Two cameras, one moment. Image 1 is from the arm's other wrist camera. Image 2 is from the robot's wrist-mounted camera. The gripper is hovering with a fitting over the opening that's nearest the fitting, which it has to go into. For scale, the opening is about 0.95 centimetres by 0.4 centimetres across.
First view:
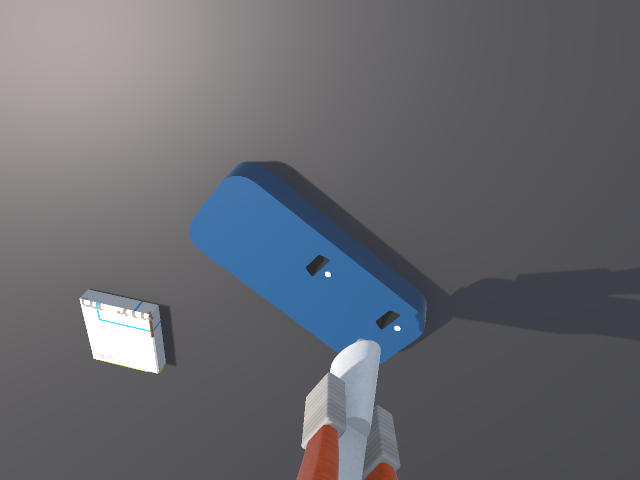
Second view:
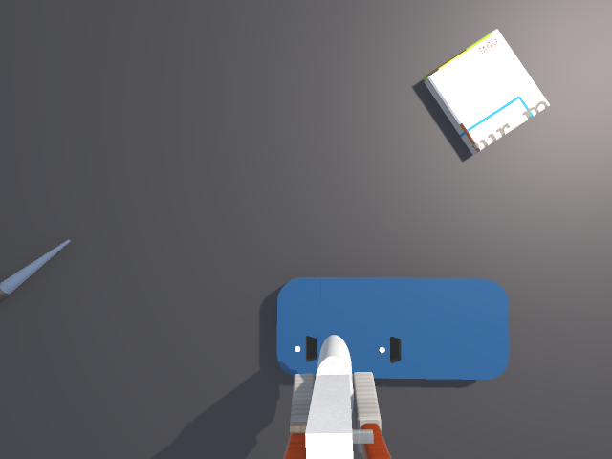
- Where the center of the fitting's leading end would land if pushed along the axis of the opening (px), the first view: [367, 304]

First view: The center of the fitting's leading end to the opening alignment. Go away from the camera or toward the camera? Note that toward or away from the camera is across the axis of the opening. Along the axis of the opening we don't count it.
Away

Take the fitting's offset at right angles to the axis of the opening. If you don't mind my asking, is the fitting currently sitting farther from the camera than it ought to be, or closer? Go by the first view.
closer

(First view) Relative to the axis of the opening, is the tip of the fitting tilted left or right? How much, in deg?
Left, 2°

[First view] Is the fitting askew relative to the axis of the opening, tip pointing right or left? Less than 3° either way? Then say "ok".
ok
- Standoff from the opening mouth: 19.9 mm
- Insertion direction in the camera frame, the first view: [0.23, -0.53, 0.82]
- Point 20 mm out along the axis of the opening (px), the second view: [308, 362]
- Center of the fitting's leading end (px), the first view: [357, 346]

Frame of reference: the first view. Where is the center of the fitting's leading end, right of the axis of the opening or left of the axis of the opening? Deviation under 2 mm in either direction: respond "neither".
Left

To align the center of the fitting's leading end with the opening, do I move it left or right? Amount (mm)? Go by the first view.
Right, 7.1 mm
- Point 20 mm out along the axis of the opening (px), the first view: [378, 363]
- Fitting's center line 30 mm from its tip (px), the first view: [341, 431]
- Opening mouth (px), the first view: [386, 319]
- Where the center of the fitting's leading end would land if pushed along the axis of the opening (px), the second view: [334, 349]
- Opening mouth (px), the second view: [311, 348]
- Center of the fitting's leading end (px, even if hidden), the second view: [335, 362]
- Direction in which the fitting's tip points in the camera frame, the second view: [0.07, 0.01, 1.00]
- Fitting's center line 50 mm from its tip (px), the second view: [332, 423]

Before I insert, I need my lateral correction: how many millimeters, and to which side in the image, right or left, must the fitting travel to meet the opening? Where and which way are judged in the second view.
8.4 mm, left

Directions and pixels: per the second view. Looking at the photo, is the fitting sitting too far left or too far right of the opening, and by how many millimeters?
Too far right, 8.4 mm
